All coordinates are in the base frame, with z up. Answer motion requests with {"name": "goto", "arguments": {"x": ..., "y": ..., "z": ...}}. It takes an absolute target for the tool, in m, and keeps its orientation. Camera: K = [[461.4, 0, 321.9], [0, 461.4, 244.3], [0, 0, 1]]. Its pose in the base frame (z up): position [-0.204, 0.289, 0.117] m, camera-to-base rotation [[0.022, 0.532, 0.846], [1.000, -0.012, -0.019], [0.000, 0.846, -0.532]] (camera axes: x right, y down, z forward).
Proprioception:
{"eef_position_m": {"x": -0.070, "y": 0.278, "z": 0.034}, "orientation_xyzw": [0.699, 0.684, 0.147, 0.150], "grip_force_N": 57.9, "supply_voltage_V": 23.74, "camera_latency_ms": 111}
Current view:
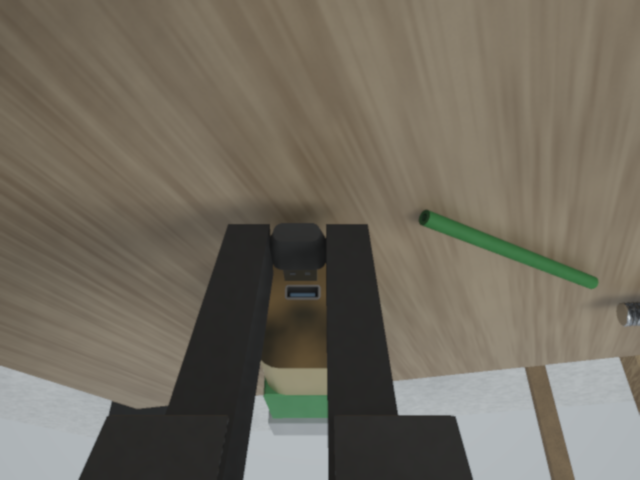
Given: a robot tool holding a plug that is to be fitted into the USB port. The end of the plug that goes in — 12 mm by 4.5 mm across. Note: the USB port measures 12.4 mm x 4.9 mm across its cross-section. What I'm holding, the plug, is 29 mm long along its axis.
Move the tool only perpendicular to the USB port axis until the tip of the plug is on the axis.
{"name": "goto", "arguments": {"x": -0.070, "y": 0.278, "z": 0.034}}
